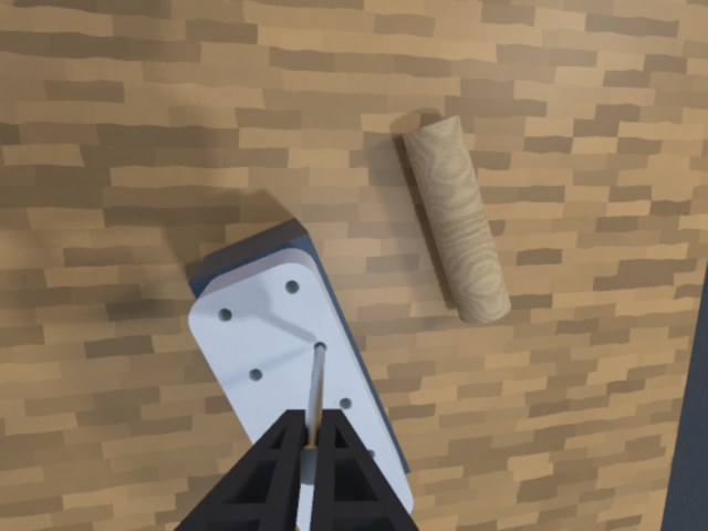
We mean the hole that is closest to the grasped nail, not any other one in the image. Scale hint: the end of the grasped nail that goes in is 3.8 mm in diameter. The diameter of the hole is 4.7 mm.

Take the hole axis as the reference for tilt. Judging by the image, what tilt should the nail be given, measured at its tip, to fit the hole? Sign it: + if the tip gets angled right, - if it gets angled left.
-4.4°
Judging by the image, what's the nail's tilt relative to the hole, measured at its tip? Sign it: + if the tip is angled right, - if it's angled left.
4.4°
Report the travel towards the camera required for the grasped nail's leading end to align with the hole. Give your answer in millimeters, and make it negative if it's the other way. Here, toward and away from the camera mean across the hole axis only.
-2.1
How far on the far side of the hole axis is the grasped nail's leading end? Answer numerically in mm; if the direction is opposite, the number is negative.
-2.1
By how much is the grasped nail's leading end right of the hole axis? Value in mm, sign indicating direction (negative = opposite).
0.4
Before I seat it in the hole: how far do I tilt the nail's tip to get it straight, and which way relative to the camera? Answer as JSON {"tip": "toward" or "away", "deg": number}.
{"tip": "toward", "deg": 3.6}
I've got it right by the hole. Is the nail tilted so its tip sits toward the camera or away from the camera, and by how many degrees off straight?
Tip away from the camera, 3.6°
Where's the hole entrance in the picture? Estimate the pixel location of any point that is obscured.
(319, 348)
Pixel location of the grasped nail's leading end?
(320, 346)
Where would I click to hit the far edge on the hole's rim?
(320, 354)
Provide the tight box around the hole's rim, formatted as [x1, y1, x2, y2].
[313, 342, 326, 354]
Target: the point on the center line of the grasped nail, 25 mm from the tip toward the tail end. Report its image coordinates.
(317, 377)
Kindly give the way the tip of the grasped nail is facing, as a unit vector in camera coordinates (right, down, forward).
[-0.05, -0.18, 0.98]
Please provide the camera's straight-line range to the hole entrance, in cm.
15.7 cm
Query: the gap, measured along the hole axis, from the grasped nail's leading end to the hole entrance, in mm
2.9
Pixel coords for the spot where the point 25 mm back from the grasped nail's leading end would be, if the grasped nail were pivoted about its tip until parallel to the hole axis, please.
(324, 381)
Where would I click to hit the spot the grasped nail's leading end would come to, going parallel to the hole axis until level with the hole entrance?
(320, 342)
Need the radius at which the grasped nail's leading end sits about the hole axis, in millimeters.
2.2
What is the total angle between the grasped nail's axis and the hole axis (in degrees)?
5.7
